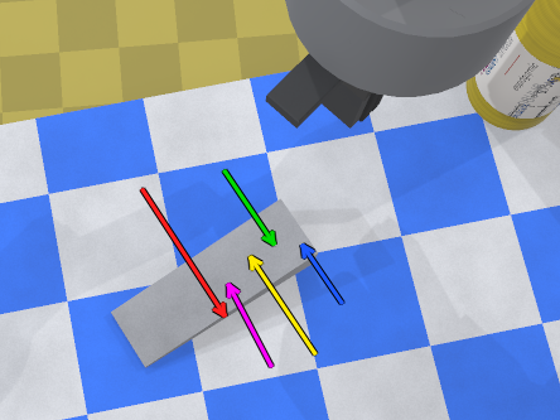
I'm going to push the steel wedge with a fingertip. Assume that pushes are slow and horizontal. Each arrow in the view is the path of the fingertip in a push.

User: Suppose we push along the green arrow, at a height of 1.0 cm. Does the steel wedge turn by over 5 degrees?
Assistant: Yes
